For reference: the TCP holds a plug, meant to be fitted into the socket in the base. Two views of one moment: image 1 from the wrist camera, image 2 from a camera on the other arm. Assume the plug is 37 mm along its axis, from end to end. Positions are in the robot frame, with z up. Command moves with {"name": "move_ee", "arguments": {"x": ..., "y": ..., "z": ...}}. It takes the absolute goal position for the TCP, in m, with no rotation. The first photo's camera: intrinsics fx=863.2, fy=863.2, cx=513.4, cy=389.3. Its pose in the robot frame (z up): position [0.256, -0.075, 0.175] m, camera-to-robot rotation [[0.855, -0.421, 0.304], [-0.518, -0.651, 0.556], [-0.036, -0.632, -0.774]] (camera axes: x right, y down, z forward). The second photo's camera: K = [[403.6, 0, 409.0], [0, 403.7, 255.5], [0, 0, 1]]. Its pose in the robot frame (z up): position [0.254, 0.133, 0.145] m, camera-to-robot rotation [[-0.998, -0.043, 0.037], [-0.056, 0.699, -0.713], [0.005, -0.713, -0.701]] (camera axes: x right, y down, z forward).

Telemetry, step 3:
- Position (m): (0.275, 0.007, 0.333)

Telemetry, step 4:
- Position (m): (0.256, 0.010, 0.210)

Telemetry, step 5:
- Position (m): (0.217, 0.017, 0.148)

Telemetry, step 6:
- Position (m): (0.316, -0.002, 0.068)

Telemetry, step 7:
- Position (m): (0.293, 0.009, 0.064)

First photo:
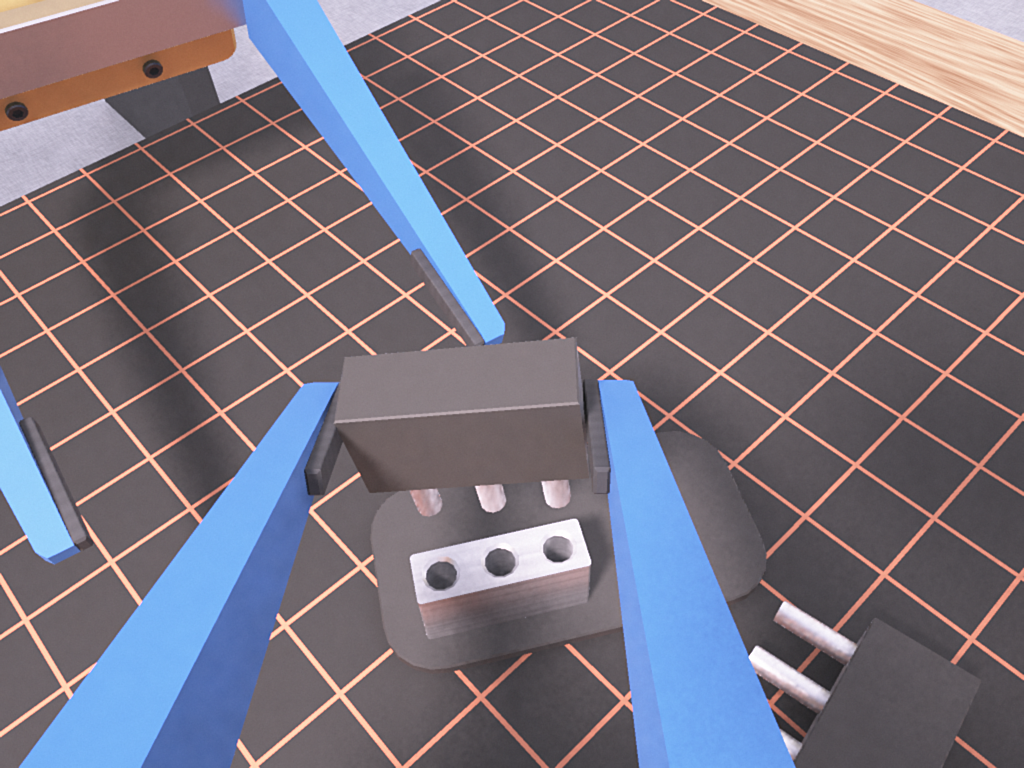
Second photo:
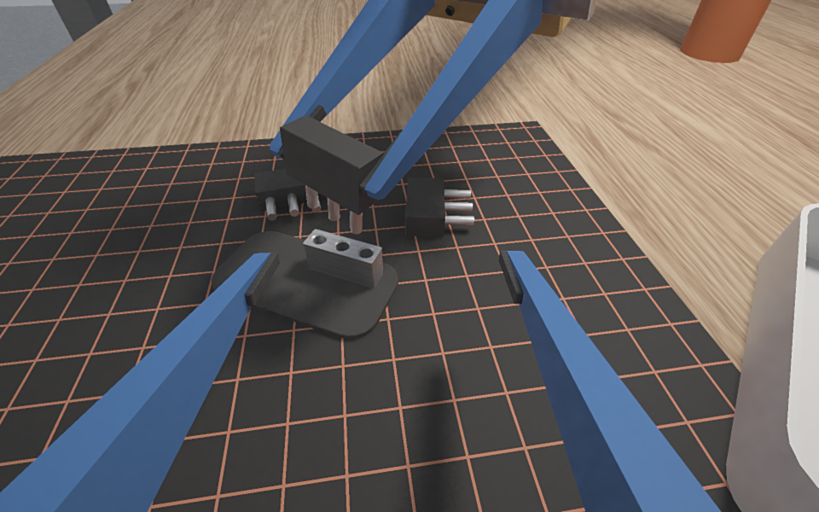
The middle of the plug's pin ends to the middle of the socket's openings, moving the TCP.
{"name": "move_ee", "arguments": {"x": 0.292, "y": 0.007, "z": 0.046}}
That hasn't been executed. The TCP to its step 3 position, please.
{"name": "move_ee", "arguments": {"x": 0.275, "y": 0.007, "z": 0.333}}
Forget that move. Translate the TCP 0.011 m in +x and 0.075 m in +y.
{"name": "move_ee", "arguments": {"x": 0.304, "y": 0.084, "z": 0.064}}
